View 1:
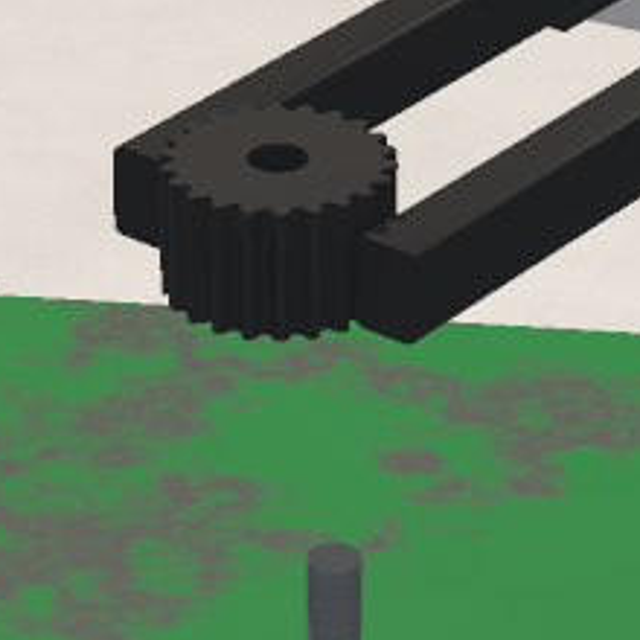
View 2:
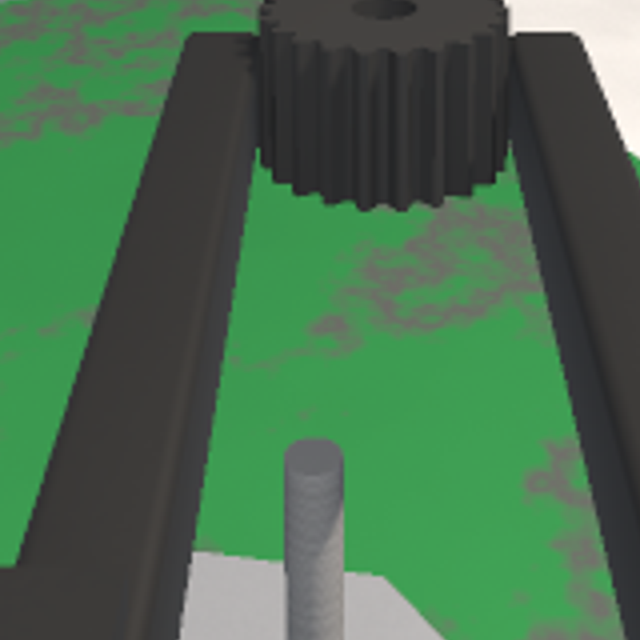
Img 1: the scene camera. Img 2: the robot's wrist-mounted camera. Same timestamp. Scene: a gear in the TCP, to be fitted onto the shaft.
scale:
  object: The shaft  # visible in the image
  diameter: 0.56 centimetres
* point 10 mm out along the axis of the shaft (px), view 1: (335, 472)
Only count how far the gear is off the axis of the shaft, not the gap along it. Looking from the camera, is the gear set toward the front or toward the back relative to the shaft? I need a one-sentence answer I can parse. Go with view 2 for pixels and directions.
It is set toward the back.
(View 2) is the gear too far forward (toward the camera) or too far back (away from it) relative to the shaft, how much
too far back, 0.9 mm
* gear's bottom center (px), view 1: (277, 283)
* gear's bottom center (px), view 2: (383, 152)
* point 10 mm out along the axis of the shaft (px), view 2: (313, 357)
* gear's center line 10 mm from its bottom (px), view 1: (278, 192)
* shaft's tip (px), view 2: (313, 456)
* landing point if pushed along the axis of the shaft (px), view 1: (276, 539)
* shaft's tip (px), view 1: (334, 557)
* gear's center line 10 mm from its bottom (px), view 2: (383, 47)
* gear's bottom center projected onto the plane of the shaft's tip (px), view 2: (382, 449)
